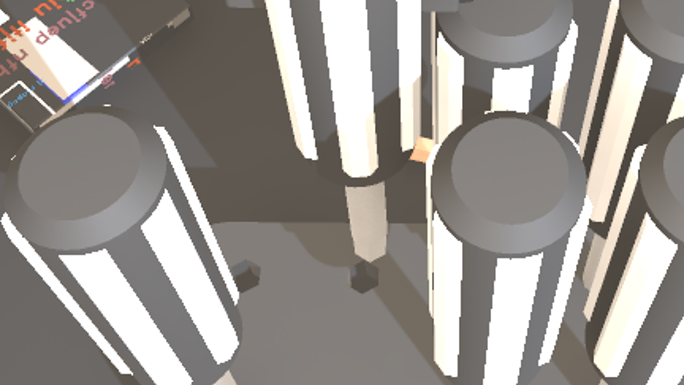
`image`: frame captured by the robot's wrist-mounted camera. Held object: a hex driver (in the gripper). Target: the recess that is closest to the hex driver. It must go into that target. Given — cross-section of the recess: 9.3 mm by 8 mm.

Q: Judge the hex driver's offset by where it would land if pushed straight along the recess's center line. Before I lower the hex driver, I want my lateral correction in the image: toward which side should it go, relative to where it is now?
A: The left.

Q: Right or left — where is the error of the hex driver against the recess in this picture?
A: Right

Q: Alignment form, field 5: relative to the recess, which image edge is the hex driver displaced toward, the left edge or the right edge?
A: Right edge
